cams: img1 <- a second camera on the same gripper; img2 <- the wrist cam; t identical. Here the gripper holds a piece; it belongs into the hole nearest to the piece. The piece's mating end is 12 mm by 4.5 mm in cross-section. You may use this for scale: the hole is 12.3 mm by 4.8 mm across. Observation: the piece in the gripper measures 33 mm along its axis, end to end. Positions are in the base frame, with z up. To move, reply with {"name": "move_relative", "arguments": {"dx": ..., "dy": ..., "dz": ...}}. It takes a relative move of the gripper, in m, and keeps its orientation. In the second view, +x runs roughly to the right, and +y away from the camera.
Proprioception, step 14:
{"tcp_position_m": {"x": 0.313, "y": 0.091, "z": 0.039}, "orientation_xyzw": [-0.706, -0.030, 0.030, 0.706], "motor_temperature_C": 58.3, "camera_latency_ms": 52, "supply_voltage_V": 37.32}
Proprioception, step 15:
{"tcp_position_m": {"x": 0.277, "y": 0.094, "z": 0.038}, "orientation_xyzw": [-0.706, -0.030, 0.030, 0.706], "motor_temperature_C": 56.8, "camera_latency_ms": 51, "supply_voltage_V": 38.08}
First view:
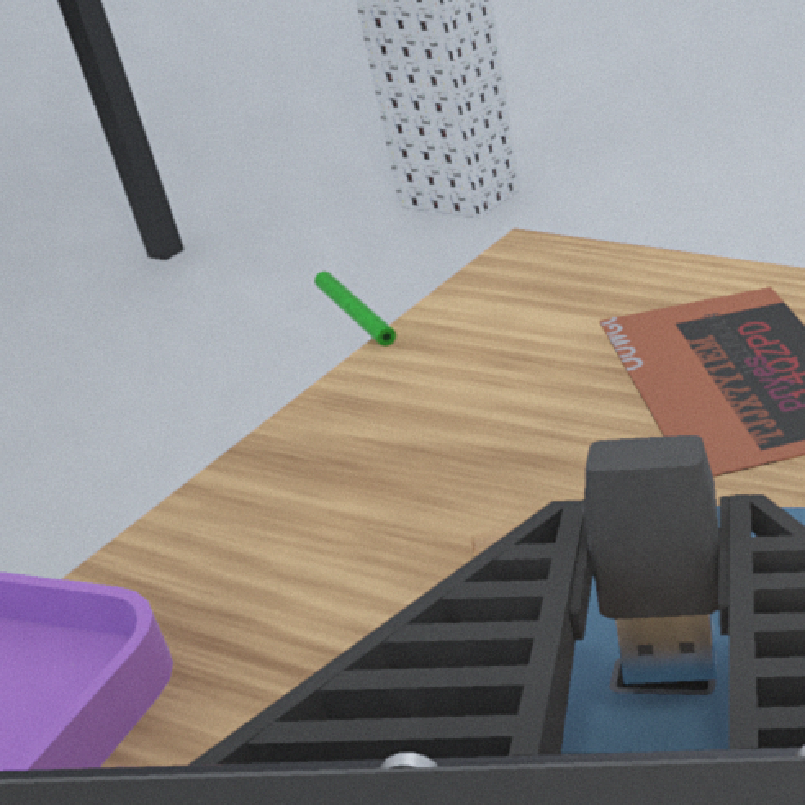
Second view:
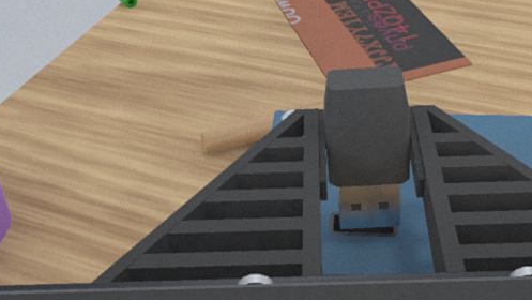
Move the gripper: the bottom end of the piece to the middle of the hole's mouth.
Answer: {"name": "move_relative", "arguments": {"dx": -0.001, "dy": 0.002, "dz": -0.003}}
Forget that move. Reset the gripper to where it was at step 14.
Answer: {"name": "move_relative", "arguments": {"dx": 0.036, "dy": -0.003, "dz": 0.001}}
